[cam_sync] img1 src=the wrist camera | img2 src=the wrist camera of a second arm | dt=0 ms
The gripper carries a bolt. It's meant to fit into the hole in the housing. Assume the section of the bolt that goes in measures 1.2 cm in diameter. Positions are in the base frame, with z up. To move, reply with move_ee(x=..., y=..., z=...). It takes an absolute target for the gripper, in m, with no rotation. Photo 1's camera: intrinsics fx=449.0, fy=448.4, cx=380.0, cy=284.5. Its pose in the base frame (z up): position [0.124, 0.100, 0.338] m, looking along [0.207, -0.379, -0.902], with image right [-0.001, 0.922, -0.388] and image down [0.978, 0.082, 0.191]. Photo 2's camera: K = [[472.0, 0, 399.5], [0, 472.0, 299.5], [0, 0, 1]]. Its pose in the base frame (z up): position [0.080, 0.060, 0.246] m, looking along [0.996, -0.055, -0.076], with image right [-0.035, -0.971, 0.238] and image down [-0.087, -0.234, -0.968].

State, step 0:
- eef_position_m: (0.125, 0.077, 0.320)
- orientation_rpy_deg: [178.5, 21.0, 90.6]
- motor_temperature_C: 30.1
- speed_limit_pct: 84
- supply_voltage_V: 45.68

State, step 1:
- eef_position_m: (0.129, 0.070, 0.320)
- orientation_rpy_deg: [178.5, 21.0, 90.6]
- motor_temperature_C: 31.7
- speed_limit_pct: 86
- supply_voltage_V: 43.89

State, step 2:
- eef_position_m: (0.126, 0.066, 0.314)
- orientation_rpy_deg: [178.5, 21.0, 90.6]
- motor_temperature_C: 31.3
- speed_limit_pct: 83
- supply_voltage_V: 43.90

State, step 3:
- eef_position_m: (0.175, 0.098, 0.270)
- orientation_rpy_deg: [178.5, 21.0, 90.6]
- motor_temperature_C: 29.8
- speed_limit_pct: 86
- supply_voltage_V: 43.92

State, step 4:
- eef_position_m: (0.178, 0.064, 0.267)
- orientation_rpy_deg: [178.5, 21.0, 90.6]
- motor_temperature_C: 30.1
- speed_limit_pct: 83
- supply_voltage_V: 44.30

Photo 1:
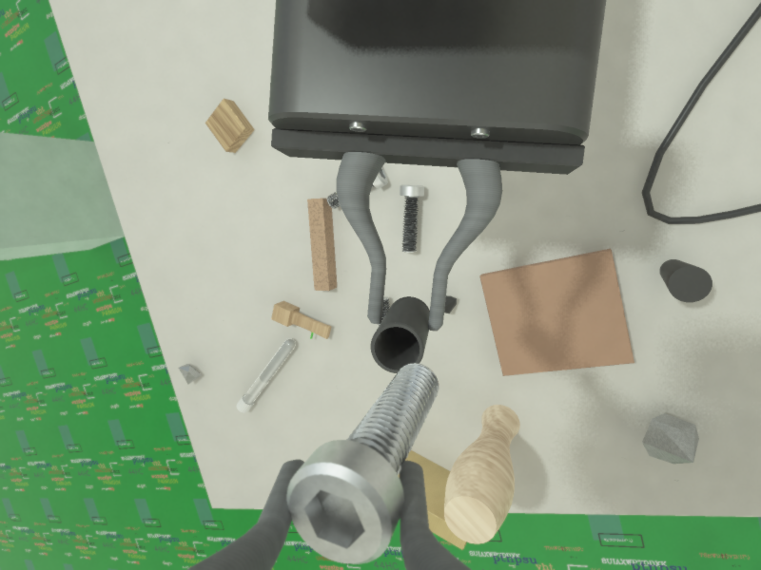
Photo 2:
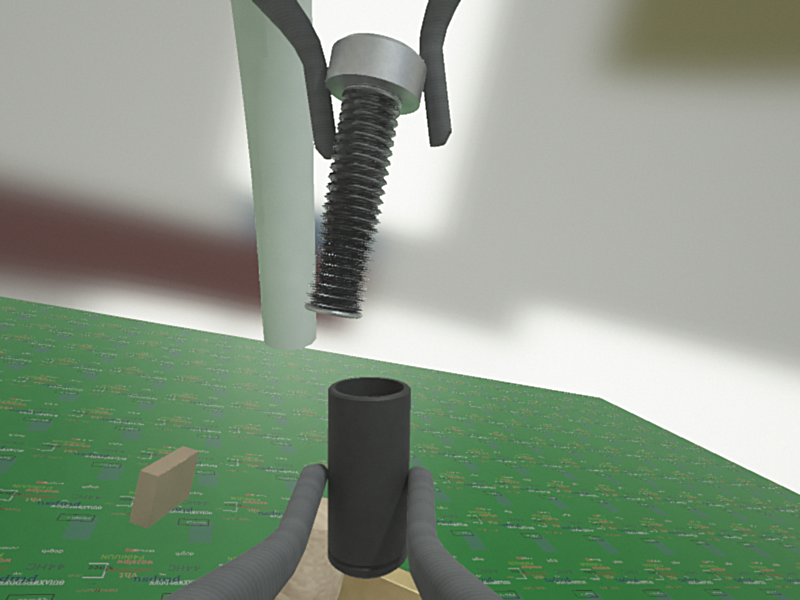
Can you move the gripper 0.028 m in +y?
move_ee(x=0.178, y=0.092, z=0.267)

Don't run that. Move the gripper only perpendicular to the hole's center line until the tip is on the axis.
move_ee(x=0.174, y=0.057, z=0.269)
